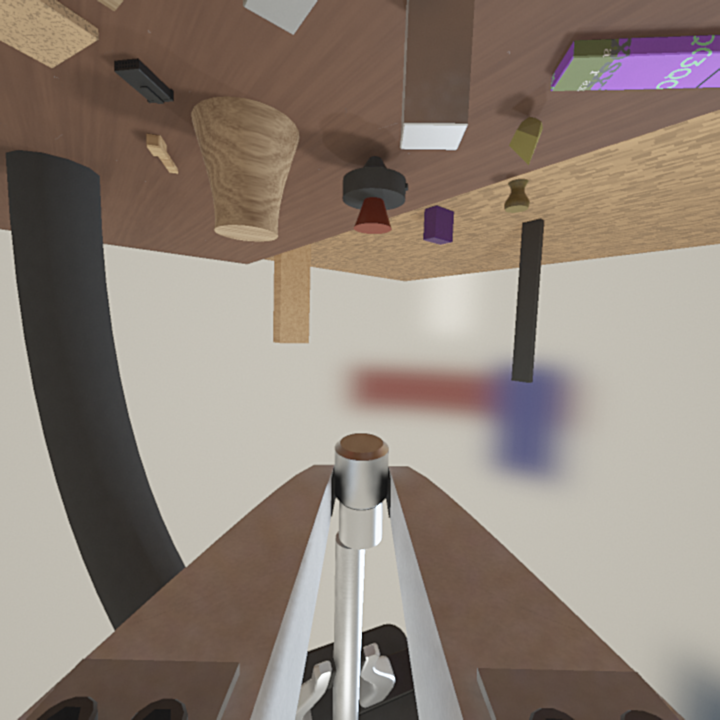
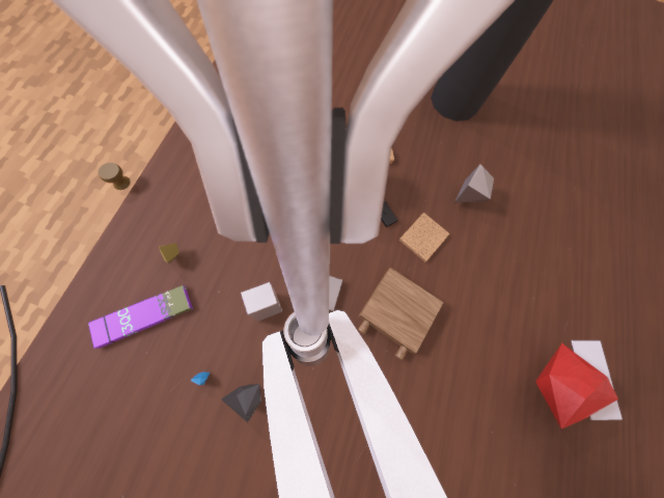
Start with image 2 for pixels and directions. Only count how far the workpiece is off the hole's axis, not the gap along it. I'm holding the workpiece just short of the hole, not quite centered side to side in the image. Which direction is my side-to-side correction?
Leftward.
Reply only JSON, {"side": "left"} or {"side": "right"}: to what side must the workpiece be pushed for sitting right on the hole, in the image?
{"side": "left"}
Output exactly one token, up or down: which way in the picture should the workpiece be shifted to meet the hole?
down
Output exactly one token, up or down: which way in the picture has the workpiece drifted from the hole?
up
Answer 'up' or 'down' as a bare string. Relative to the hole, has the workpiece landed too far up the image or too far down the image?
up
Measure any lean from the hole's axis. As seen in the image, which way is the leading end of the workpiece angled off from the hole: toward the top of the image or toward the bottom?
bottom
